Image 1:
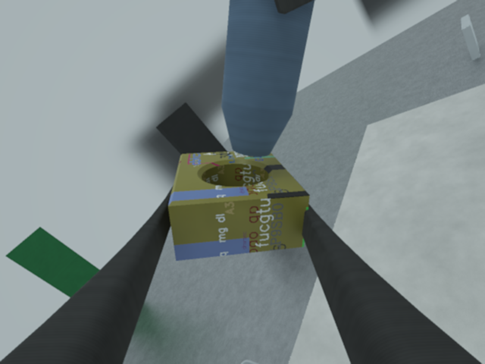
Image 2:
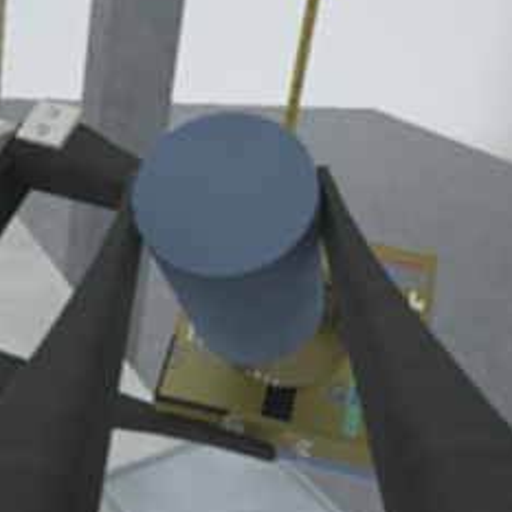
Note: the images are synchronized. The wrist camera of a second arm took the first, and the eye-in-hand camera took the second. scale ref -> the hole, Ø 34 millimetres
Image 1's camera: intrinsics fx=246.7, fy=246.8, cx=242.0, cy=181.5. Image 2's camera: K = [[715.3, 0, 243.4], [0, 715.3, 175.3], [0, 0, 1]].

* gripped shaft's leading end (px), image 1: (251, 150)
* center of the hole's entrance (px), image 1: (235, 171)
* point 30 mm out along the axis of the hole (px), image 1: (233, 109)
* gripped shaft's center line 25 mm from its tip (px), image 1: (258, 94)
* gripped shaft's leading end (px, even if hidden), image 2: (263, 323)
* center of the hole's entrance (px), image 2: (287, 321)
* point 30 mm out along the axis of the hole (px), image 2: (288, 265)
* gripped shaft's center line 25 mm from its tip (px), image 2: (252, 285)
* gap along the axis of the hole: 12 mm
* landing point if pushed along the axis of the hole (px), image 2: (264, 343)
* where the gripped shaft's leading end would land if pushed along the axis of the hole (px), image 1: (251, 173)

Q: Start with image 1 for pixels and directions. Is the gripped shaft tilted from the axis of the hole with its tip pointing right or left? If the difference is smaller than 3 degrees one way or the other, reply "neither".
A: left

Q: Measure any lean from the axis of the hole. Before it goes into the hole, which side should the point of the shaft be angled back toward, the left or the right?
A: It should be angled back toward the right.

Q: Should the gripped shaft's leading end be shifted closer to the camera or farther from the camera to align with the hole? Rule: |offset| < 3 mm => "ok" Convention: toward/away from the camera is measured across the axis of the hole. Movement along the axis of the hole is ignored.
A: farther

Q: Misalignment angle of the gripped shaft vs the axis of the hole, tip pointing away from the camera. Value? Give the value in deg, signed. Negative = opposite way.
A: 2

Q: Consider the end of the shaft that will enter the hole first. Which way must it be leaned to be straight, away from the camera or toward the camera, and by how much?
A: Toward the camera, 2°
